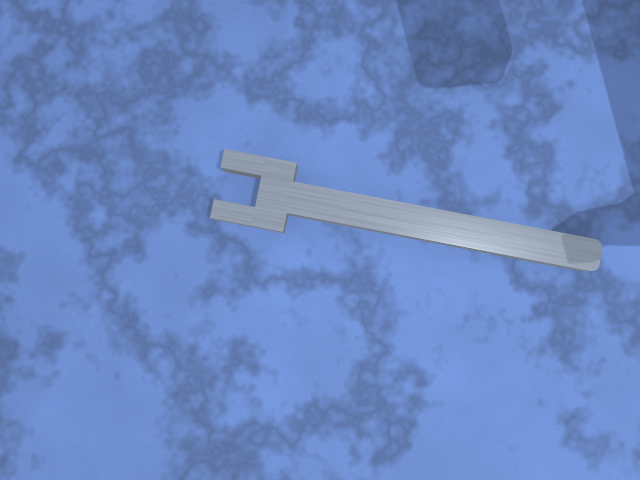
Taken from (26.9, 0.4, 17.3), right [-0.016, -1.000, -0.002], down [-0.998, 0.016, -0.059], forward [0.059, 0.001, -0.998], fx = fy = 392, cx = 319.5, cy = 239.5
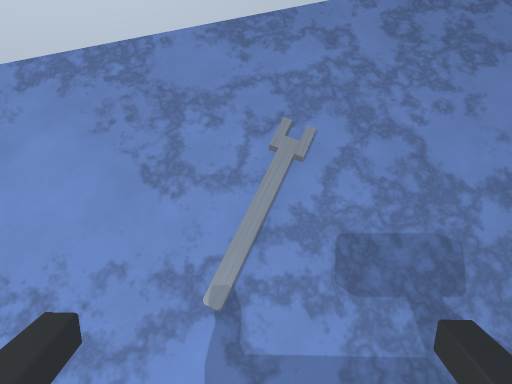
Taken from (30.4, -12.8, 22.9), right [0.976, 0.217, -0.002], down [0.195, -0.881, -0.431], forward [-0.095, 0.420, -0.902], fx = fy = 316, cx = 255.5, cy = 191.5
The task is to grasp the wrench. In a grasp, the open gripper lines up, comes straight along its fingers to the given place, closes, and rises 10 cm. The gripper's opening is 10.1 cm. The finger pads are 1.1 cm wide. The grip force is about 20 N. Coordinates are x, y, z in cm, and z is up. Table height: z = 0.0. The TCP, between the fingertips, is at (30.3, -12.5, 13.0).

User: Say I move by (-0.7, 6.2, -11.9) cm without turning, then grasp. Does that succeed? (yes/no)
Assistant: no

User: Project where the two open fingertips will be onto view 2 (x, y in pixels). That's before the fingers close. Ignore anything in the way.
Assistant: (194, 240) and (337, 242)
